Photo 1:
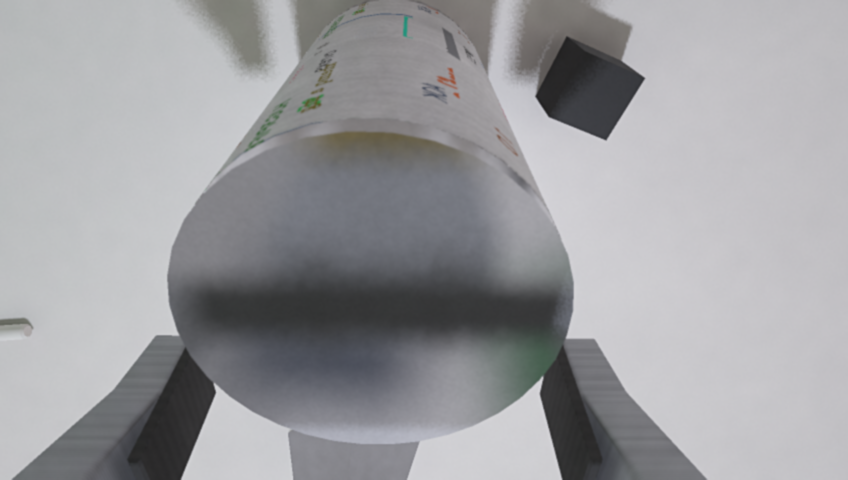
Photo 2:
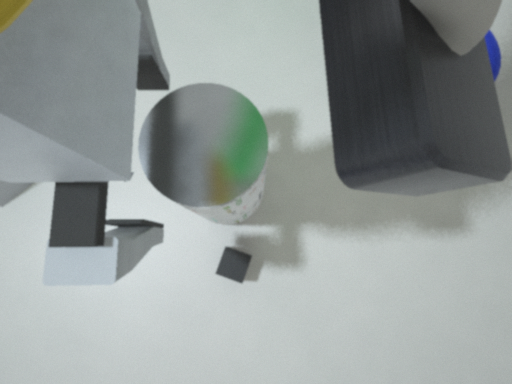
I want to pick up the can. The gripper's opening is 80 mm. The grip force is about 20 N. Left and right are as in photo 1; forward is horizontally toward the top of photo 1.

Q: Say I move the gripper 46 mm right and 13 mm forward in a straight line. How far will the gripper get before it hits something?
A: About 16 mm
